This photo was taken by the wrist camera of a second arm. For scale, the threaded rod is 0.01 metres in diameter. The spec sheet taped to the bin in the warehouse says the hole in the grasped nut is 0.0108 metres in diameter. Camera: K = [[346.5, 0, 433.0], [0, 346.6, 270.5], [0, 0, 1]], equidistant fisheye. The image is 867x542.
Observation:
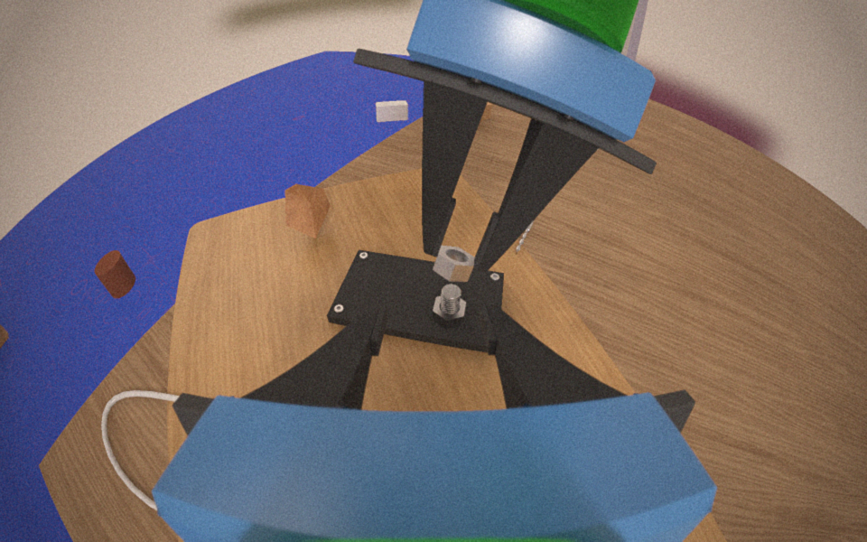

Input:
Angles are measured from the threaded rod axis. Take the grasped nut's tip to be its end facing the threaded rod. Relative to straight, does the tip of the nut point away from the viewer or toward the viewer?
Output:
toward
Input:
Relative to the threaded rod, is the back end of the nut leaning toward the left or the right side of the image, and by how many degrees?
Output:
Toward the right side, 13 degrees
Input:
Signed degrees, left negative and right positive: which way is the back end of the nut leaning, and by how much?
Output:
+13°
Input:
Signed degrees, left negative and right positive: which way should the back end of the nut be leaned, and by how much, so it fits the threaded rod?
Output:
-13°
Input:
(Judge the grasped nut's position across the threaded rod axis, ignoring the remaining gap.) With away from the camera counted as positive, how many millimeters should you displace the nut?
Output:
3.4 mm
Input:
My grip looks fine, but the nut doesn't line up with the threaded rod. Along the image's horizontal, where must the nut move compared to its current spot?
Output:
To the right of it.
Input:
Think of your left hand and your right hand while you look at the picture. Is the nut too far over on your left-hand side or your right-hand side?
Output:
It's too far over on the left-hand side.
